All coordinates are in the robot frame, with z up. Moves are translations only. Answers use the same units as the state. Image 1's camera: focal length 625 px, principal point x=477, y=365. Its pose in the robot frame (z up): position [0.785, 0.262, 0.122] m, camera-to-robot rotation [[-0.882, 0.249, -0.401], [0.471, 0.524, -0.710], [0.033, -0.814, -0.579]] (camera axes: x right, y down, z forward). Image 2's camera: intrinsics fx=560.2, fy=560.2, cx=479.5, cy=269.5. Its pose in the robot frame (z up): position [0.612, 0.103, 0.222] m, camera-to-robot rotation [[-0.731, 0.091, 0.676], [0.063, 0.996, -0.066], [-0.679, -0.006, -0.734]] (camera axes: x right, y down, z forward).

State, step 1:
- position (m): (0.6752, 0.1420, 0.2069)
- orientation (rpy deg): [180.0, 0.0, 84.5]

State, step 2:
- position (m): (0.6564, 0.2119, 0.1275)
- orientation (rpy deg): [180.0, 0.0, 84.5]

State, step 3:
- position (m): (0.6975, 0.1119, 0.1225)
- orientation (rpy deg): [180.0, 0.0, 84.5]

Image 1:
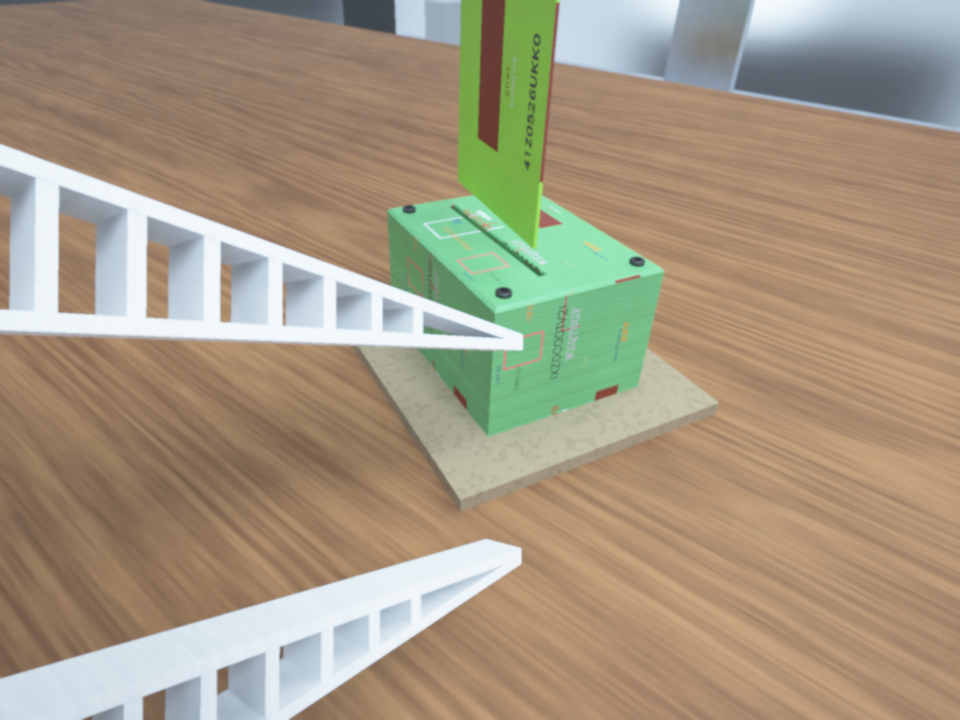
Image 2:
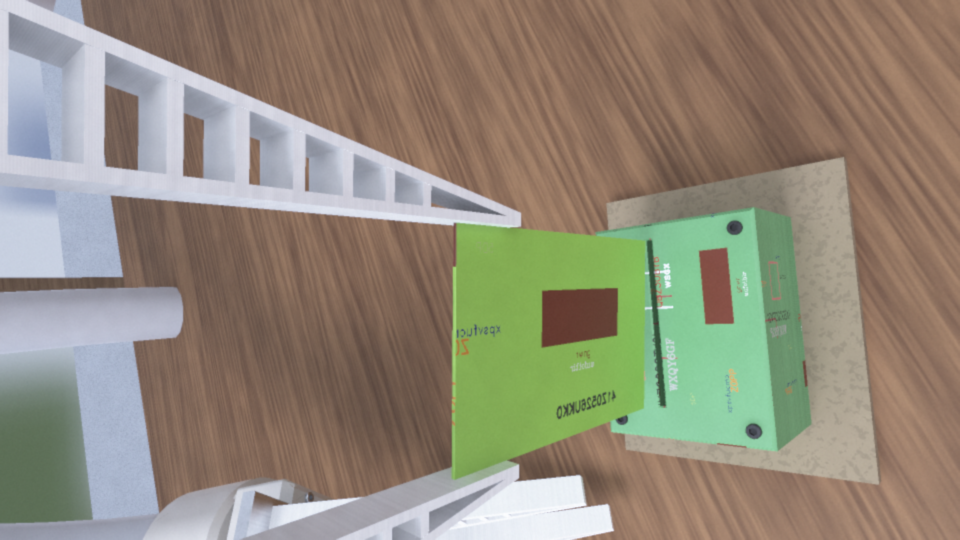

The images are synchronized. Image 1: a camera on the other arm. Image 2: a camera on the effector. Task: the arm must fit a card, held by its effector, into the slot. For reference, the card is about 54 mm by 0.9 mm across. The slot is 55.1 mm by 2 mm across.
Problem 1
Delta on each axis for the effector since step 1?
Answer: (0.0223, -0.0301, -0.0844)

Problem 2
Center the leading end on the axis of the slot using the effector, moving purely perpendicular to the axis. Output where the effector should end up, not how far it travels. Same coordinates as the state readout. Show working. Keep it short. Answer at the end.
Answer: Now at (0.6975, 0.1119, 0.1225)
Move by (-0.0003, -0.0001, 0.0000)
x: 0.6975 - 0.0003 = 0.6972
y: 0.1119 - 0.0001 = 0.1118
z: 0.1225 + 0.0000 = 0.1225
Answer: (0.6972, 0.1118, 0.1225)
